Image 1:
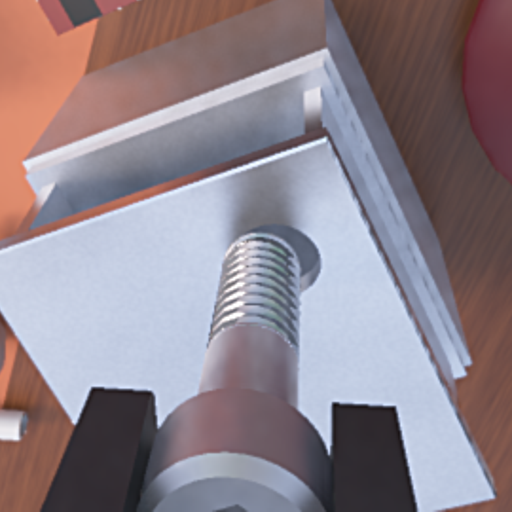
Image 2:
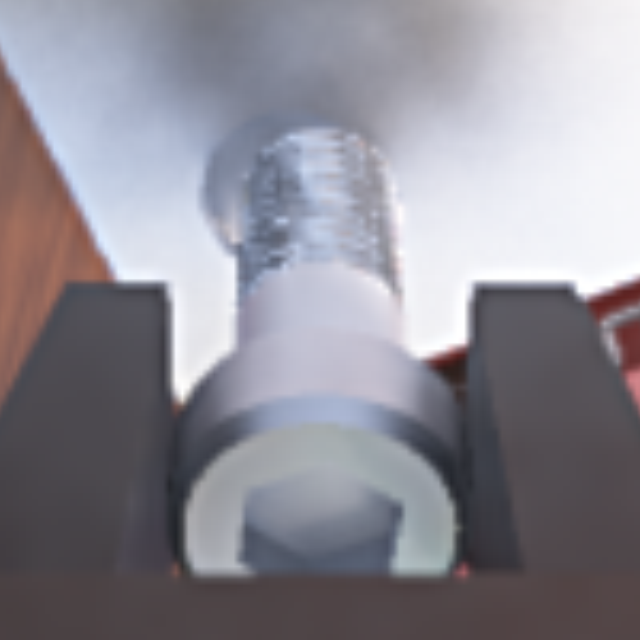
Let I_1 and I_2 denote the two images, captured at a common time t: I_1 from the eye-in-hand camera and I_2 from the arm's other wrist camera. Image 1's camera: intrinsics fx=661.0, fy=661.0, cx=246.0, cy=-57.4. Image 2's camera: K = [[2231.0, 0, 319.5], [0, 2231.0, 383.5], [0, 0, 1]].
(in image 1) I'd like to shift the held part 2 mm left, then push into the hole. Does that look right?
No. That move goes the wrong way. Swing the held part's rear end 7 degrees farther from the camera, pivoting on its tip. Shift the held part 2 mm right. Then slide it straight in.
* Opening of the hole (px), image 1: (276,261)
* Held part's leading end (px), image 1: (261,266)
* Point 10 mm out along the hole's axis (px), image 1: (273,315)
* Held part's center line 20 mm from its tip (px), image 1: (250,372)
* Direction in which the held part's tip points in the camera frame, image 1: [0.09, -0.16, 0.98]
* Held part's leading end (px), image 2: (320,196)
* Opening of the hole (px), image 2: (290,196)
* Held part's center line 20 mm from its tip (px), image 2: (320,343)
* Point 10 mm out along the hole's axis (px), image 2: (288,249)
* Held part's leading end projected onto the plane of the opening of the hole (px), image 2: (320,192)
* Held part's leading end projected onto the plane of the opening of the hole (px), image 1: (262,262)

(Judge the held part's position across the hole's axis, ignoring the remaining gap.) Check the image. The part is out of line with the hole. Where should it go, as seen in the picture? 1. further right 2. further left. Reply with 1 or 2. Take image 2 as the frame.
2

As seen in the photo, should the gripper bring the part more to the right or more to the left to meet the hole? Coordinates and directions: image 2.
It should bring it more to the left.
